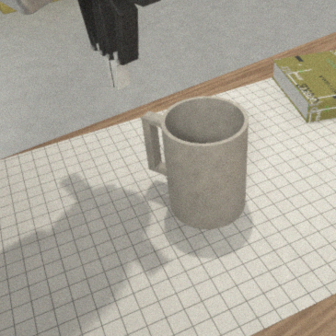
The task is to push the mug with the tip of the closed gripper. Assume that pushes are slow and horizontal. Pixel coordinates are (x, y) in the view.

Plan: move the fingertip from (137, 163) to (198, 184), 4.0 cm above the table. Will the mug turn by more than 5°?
Yes
